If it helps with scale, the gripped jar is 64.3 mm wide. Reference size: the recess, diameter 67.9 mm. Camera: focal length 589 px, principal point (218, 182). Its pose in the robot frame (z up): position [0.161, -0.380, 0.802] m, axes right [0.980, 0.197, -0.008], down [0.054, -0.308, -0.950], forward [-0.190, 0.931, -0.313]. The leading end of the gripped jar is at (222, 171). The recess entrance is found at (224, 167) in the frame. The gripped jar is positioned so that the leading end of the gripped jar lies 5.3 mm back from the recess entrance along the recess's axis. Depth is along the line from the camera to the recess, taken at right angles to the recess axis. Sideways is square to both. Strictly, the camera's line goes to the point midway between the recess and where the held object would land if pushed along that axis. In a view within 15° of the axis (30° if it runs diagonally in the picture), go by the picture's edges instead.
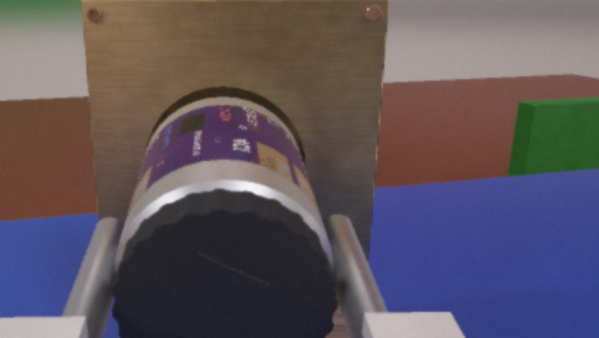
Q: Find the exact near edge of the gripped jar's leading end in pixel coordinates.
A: (249, 105)
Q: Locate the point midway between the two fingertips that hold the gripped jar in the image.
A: (223, 232)
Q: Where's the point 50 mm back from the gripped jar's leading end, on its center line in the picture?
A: (223, 232)
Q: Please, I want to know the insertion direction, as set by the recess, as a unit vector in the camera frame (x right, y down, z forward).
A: [0.12, -0.31, 0.94]
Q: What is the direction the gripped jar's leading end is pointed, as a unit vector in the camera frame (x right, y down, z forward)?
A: [0.00, -0.43, 0.90]
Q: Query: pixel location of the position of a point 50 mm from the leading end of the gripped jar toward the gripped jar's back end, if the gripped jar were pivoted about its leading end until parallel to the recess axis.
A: (204, 215)
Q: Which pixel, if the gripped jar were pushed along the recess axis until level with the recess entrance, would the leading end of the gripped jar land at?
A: (224, 167)
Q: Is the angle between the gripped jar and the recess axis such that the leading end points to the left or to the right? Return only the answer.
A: left
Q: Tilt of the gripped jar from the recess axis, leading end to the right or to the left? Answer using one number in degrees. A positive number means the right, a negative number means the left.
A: -9
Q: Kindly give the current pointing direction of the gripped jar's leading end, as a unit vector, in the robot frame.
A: [-0.19, 0.97, 0.12]
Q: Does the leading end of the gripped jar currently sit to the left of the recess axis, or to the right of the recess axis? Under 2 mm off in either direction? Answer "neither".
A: neither
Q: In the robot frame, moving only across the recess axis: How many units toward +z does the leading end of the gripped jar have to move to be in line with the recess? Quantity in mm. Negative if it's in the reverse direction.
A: 0.0
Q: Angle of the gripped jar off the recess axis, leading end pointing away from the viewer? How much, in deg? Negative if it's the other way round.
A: -4
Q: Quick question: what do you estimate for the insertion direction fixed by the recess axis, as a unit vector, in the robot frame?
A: [-0.07, 1.00, 0.00]
